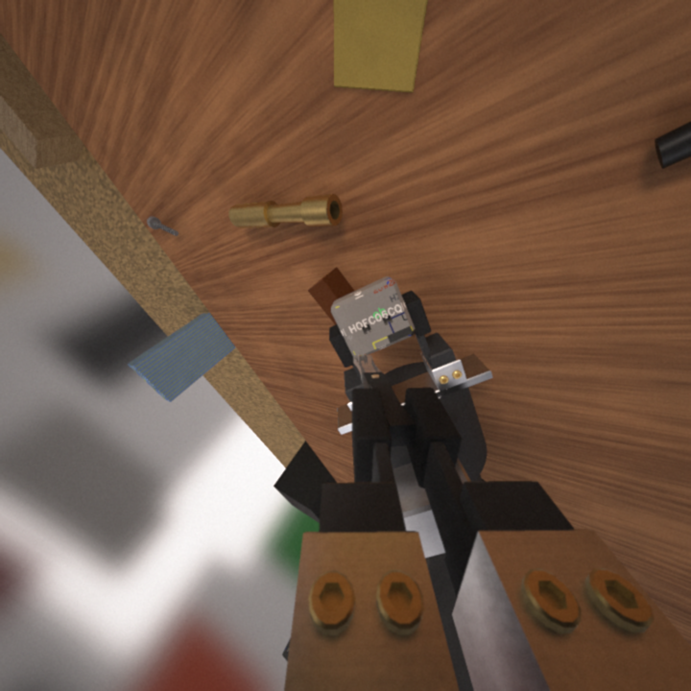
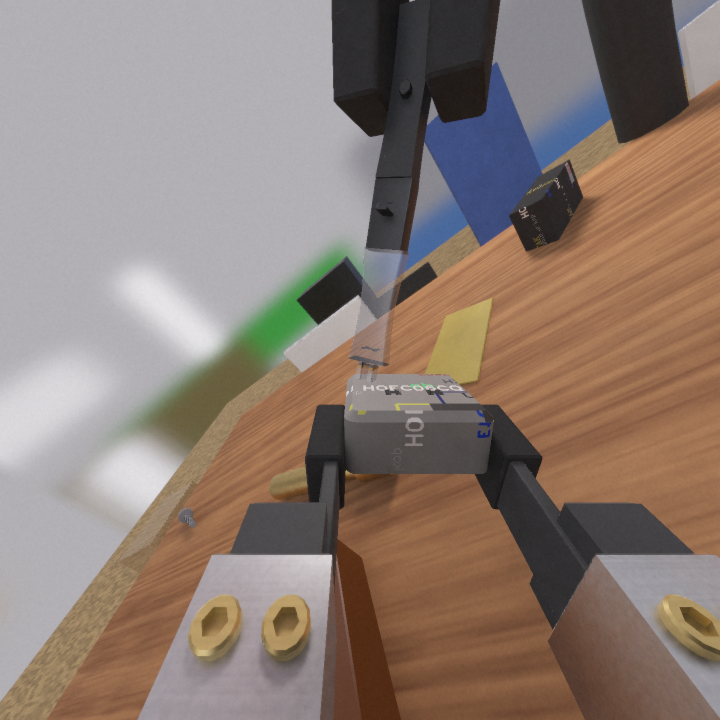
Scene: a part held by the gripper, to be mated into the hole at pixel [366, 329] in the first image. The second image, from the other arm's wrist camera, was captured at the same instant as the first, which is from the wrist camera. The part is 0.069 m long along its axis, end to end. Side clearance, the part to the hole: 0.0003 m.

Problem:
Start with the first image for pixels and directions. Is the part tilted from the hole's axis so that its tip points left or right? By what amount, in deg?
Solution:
left, 8°

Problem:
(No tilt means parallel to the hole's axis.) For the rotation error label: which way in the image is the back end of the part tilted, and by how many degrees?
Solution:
Right, 8°

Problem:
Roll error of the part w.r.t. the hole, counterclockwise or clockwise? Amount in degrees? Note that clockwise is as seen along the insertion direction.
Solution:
Can't tell exactly from this view: probably between 40° clockwise and 7° clockwise. I'd look again from closer, or from another side.

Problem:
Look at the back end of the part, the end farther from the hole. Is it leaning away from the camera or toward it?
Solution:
Toward it

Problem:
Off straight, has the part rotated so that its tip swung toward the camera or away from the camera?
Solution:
Away from the camera

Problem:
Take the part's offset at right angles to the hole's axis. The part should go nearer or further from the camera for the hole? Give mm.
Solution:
Nearer, 12 mm.

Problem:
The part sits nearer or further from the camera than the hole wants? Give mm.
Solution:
Further, 12 mm.

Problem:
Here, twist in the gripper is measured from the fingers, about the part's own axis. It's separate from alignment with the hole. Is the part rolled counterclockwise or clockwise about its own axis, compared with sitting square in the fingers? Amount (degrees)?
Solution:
Unclear from this view: somewhere between 25° clockwise and 9° counterclockwise. I'd look again from closer, or from another side.
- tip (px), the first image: [361, 356]
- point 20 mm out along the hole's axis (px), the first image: [369, 341]
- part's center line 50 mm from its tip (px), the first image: [385, 402]
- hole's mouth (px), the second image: [392, 392]
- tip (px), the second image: [366, 379]
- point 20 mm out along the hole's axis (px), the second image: [395, 321]
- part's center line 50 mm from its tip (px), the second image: [404, 138]
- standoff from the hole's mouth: 7 mm
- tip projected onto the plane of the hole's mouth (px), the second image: [365, 407]
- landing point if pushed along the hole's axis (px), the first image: [361, 351]

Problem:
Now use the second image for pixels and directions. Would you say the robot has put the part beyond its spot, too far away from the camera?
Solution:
No

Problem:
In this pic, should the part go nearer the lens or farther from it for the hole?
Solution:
Farther
